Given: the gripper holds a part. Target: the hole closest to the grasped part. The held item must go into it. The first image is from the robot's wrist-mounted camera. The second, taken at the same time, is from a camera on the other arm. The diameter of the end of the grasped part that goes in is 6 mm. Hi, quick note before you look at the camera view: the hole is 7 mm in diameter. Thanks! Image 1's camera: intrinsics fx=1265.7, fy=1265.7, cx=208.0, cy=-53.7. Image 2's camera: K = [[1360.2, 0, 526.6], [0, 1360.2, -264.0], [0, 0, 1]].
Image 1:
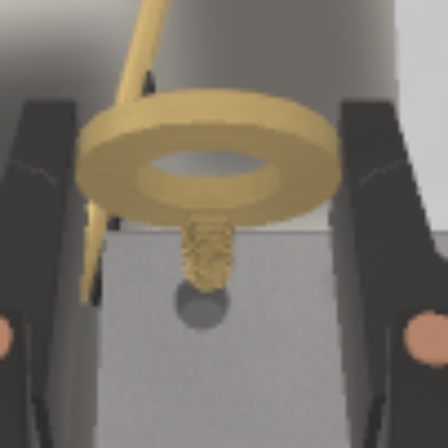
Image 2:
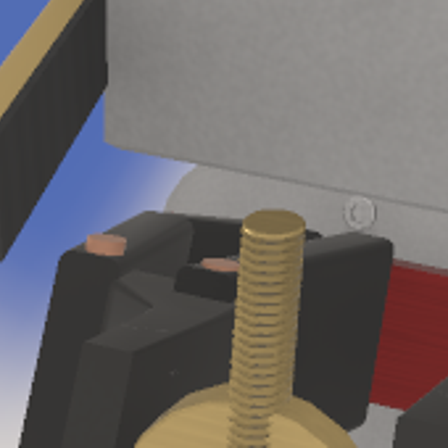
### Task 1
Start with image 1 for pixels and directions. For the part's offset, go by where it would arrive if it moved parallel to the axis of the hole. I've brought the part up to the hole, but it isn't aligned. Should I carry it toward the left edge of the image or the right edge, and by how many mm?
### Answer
The left edge, 1 mm
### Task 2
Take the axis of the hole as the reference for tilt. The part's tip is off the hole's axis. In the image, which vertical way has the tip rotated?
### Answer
Down
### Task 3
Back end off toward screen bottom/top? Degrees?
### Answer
Toward screen top, 6°
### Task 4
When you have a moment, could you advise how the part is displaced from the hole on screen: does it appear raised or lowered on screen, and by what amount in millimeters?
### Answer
Raised, 2 mm
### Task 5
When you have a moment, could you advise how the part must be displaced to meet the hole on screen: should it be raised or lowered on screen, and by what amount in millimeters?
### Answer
Lowered, 2 mm
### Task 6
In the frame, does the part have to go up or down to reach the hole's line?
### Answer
It has to go down in the frame.
